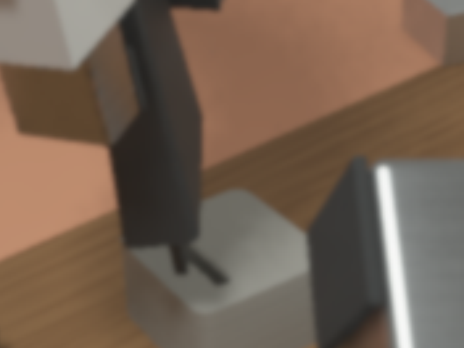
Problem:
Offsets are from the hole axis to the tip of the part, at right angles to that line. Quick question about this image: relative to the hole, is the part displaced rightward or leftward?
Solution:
It's displaced leftward.
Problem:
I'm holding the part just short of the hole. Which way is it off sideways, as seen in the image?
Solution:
Left.
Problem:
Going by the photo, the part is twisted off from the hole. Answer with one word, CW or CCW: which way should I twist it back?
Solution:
CCW
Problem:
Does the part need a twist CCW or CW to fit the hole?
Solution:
It needs a 35° twist CCW.
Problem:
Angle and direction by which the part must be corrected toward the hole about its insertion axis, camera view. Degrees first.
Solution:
35° counterclockwise
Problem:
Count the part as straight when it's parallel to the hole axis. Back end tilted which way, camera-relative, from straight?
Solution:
Toward the camera.
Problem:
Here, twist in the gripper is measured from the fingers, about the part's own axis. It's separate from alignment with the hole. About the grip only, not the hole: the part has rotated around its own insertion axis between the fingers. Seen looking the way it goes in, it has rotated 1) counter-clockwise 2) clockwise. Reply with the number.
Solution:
1
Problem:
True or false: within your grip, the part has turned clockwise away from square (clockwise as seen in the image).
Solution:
False
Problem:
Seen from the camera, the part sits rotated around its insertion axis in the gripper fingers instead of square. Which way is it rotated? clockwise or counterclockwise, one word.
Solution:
counterclockwise
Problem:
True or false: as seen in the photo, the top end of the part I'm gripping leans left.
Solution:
True
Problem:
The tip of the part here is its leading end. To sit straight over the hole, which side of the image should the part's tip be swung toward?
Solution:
Left
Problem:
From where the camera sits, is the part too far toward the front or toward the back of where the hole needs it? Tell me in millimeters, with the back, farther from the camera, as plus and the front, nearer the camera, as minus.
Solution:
-2.9 mm
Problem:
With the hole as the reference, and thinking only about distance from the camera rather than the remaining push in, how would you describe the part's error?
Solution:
Closer to the camera than the target
